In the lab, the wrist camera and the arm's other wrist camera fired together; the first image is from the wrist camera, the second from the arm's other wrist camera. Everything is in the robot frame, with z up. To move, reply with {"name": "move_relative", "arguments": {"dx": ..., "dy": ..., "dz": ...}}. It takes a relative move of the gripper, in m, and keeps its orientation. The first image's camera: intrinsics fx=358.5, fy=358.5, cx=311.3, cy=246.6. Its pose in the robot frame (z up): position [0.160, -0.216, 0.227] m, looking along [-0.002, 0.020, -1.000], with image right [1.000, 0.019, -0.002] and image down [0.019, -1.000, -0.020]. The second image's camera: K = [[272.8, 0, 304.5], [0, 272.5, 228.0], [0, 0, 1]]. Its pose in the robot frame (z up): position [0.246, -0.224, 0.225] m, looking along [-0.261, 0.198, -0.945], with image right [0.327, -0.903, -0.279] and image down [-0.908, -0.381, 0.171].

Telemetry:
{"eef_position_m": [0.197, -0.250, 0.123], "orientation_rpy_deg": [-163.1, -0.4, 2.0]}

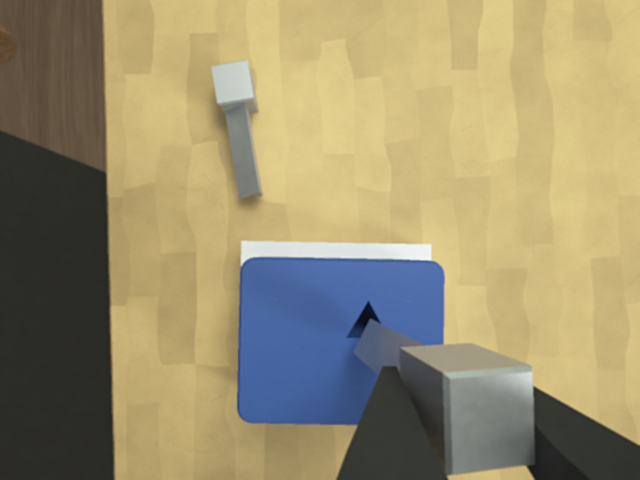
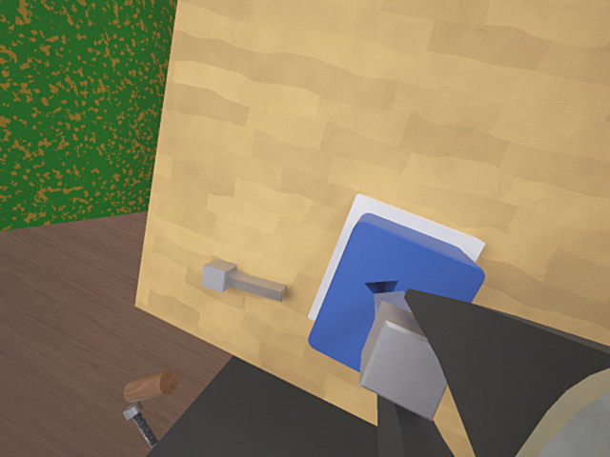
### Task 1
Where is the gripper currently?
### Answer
[0.197, -0.250, 0.123]
